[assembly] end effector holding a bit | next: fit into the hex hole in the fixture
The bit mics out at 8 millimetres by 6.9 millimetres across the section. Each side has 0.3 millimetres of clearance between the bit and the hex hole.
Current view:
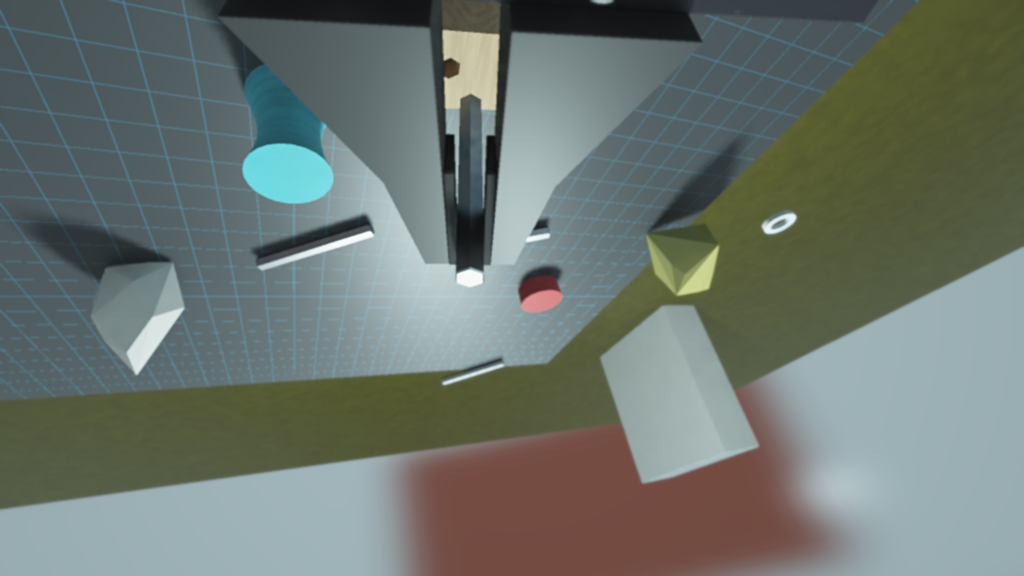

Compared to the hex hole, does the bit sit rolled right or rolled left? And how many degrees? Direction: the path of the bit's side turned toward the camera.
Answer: left, 7 deg
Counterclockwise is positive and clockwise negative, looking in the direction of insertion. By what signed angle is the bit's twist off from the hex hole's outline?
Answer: +7°
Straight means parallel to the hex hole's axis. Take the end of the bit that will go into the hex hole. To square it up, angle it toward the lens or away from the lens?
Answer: Toward the lens
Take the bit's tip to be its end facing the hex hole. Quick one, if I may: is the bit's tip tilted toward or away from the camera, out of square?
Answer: Away
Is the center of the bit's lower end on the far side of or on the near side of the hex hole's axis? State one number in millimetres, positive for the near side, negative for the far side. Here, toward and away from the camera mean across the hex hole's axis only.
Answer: 5.1
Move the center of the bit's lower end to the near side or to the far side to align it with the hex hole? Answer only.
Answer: far side
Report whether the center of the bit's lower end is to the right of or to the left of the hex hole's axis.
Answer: right
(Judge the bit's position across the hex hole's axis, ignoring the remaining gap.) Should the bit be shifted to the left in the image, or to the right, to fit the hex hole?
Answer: It should be shifted to the left.
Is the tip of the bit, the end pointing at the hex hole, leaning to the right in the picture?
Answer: Yes
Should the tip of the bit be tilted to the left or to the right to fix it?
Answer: The tip should be tilted to the left.
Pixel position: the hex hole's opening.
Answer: [449, 68]
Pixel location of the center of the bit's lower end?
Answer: [470, 103]
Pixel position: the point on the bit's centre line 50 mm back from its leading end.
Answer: [470, 217]
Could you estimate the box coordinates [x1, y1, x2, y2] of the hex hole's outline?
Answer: [438, 57, 460, 78]
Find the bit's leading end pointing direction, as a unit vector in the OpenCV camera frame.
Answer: [-0.04, -0.83, 0.55]
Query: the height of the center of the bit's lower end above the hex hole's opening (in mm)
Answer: 27.3 mm
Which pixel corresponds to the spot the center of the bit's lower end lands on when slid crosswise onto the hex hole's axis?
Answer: [462, 118]
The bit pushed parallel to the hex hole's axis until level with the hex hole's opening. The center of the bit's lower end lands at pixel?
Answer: [457, 52]
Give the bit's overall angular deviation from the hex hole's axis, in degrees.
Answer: 11 deg
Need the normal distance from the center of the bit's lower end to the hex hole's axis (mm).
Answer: 6.5 mm
